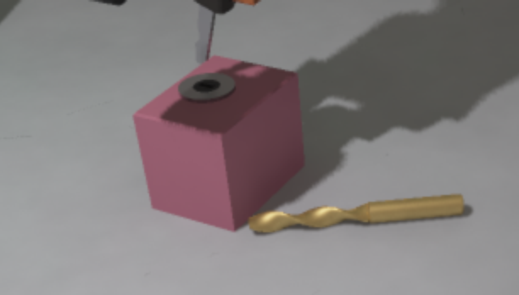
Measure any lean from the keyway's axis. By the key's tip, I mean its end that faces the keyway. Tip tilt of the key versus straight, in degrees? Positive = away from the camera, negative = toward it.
+7°
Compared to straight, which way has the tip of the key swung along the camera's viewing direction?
Away from the camera
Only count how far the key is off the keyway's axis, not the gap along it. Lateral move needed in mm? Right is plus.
1.6 mm
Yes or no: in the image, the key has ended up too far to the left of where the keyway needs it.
Yes
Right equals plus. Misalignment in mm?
-1.6 mm
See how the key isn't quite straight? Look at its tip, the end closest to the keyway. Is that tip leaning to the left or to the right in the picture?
Left
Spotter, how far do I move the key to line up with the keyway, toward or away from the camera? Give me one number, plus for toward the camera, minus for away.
+10.6 mm
